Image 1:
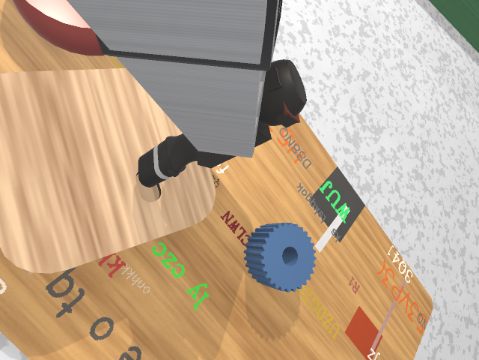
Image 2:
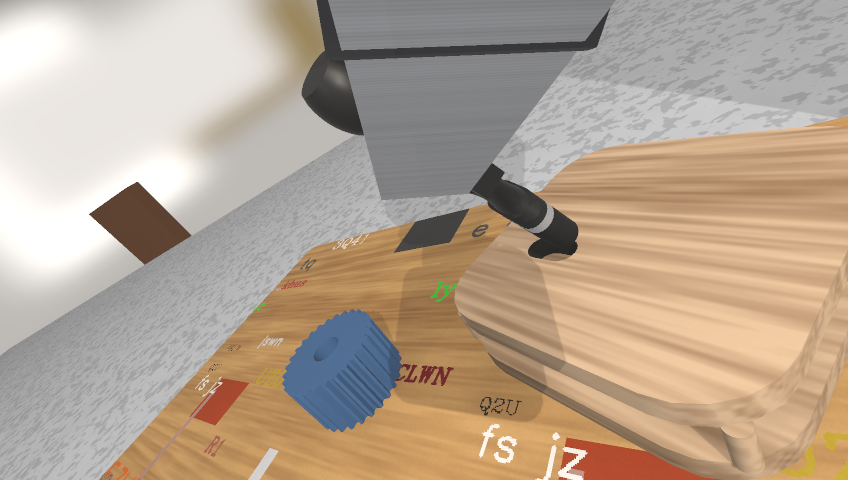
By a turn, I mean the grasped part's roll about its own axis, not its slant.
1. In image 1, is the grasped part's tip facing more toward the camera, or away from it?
away

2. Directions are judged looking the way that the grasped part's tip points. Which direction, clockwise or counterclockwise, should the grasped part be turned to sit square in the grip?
clockwise

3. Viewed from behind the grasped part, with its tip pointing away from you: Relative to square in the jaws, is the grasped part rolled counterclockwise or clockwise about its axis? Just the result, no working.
counterclockwise

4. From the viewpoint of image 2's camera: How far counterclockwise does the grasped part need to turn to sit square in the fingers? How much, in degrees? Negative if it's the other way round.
-30

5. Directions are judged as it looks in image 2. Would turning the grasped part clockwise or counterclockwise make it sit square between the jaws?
clockwise
